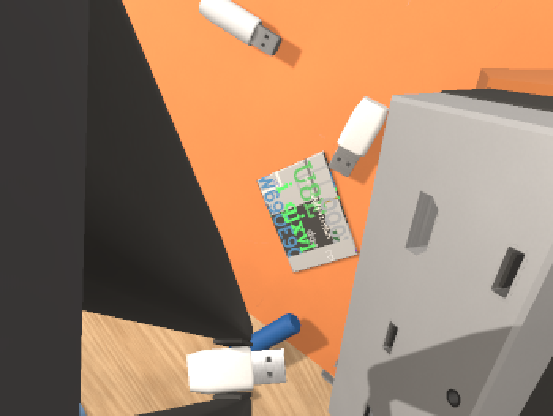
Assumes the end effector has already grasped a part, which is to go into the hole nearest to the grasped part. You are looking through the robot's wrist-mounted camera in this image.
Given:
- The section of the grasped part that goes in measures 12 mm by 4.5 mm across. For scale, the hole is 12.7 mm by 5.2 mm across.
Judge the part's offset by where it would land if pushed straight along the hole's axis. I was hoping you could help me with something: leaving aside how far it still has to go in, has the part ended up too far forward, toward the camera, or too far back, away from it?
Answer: forward
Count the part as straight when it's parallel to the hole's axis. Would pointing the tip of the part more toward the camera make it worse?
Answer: Yes
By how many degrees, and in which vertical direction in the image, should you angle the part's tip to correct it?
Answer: 5.8° up
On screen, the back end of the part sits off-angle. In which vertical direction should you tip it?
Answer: Down
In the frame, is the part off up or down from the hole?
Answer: down
